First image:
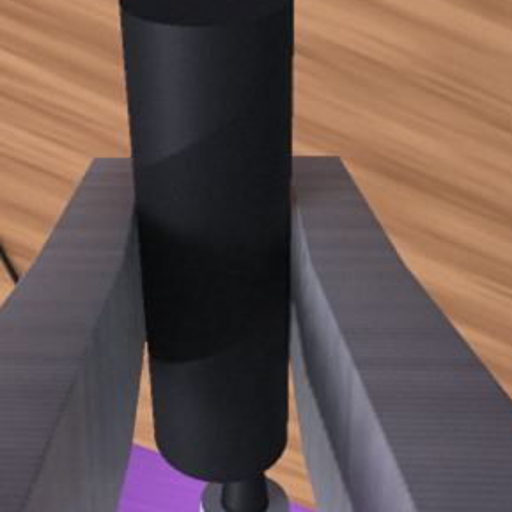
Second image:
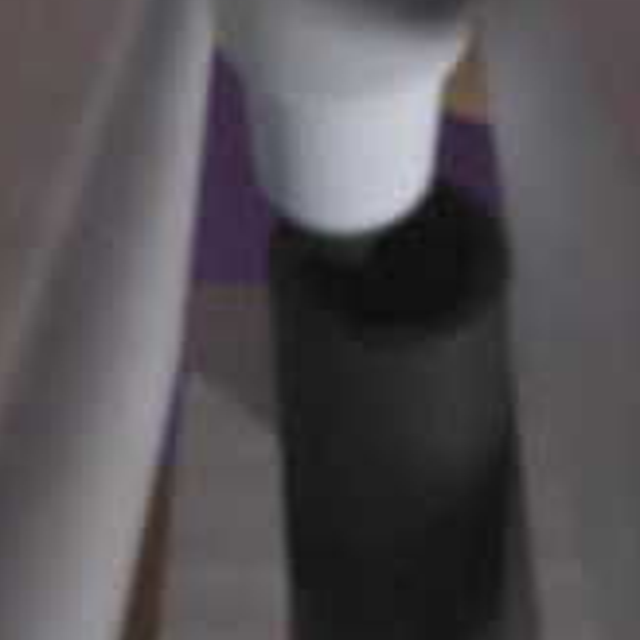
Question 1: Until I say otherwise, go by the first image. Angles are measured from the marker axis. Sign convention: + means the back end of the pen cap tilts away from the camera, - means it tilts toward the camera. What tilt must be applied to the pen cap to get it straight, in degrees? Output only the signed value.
+8
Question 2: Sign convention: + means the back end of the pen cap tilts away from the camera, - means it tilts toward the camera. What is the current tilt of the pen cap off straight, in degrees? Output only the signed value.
-8
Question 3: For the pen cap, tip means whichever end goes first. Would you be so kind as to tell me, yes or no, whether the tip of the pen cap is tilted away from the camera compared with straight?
Yes
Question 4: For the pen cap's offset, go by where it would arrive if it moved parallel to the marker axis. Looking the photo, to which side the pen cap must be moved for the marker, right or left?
Right
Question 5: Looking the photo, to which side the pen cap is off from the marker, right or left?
Left
